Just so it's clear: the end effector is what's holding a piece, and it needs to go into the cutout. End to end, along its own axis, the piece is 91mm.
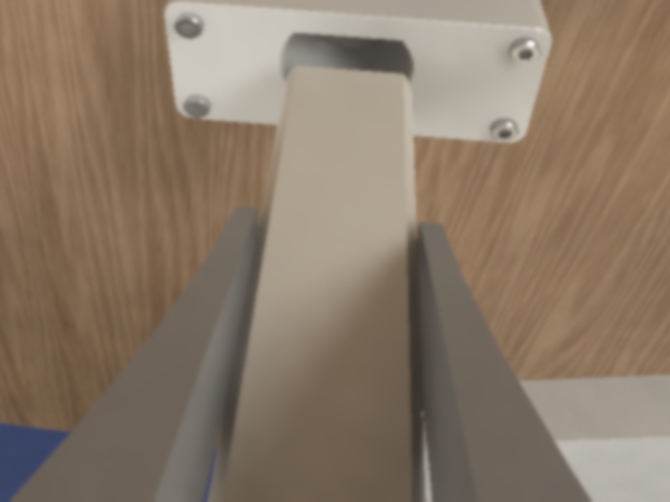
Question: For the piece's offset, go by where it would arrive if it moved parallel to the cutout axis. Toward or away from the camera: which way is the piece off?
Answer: Away from the camera

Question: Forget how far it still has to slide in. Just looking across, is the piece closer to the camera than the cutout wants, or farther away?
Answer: farther away

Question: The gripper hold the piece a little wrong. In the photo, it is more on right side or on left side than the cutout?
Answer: Right side

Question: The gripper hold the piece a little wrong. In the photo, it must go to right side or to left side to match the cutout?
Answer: Left side

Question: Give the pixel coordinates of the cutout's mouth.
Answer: [346, 66]

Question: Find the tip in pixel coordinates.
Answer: [347, 92]

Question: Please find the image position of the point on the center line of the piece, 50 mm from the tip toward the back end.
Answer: [329, 337]

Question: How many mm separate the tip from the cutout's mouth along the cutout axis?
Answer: 5.2 mm

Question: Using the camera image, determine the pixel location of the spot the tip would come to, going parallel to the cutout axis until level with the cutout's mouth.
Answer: [349, 74]

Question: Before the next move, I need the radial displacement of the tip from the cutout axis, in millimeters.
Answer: 2.5 mm
